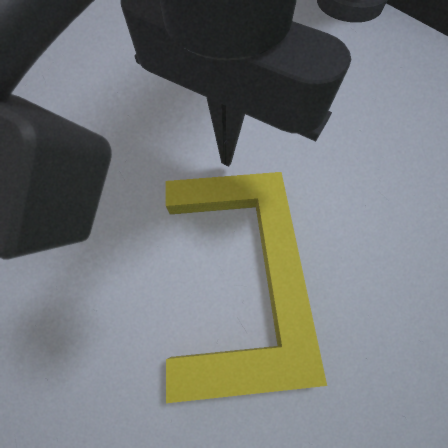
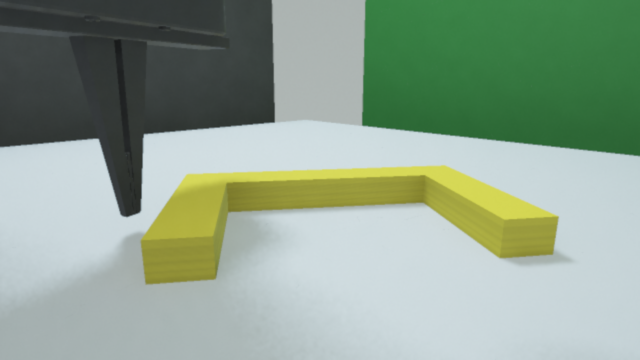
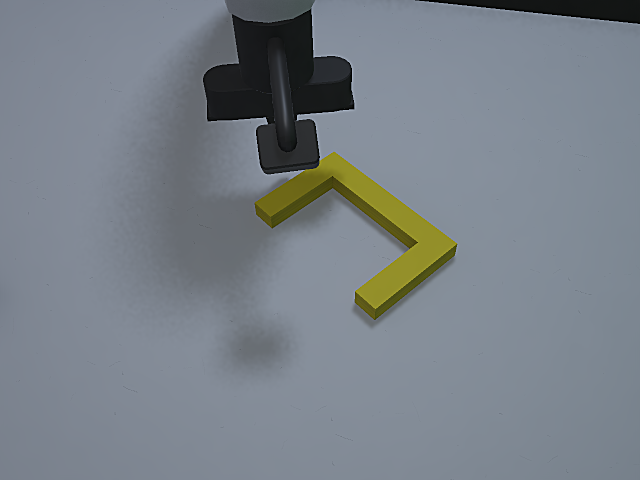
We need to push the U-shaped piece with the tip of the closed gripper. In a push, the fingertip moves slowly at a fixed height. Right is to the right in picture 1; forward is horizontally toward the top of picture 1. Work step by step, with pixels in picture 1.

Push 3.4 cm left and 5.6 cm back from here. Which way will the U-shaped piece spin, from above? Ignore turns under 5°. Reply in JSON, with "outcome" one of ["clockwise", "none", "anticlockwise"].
Center of mass: [251, 268]
Path: [226, 163] to [186, 218]
Looking along the push, its line passes 6.7 cm right of the center of mass.
Pushing on the right turns it counterclockwise.
Answer: {"outcome": "anticlockwise"}
